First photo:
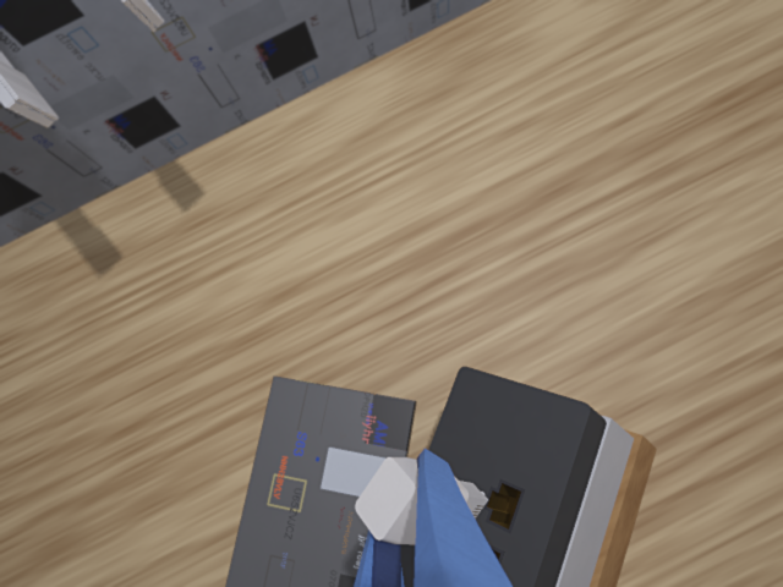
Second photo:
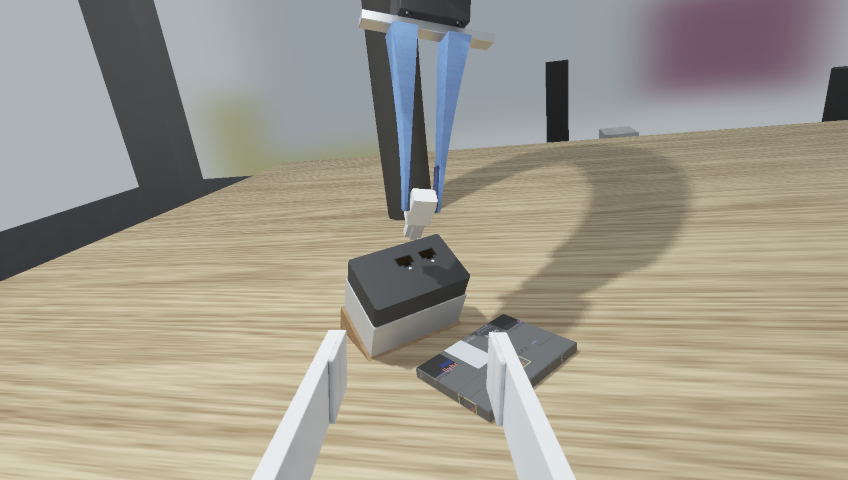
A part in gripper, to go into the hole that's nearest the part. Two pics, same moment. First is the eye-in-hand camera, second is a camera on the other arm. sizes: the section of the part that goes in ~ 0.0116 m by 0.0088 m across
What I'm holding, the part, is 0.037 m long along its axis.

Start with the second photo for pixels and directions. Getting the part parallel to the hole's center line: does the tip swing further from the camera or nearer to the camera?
nearer
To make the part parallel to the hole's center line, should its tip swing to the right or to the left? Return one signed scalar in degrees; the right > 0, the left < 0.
6
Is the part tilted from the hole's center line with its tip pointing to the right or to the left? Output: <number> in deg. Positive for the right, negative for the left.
-6
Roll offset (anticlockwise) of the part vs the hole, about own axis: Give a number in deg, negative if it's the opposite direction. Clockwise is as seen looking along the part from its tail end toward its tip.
-19
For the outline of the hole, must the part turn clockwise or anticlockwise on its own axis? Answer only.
anticlockwise
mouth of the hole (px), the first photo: (505, 505)
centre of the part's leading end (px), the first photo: (469, 508)
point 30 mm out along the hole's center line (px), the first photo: (462, 494)
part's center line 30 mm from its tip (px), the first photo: (402, 499)
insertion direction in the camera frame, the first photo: [0.53, 0.38, 0.75]
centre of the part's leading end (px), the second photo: (411, 234)
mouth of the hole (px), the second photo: (404, 260)
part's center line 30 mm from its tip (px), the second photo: (422, 203)
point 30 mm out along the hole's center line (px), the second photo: (409, 230)
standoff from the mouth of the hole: 25.0 mm
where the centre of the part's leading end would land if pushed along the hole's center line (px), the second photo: (407, 258)
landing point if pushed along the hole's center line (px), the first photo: (504, 516)
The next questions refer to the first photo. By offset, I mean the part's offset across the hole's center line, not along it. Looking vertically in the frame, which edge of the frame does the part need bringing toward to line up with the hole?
The top edge
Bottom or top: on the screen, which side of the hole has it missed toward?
bottom
